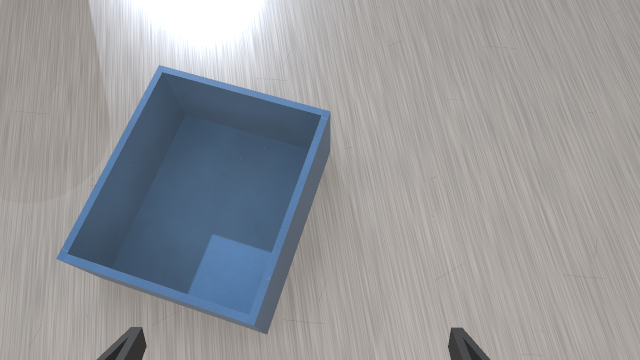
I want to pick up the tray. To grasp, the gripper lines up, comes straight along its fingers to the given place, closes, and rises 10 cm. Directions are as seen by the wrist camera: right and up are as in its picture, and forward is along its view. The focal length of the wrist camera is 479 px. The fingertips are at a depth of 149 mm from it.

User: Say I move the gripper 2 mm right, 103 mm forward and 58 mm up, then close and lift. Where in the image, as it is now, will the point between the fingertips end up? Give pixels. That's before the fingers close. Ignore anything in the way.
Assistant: (309, 163)

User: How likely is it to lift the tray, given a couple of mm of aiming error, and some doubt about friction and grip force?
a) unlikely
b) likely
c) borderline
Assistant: a
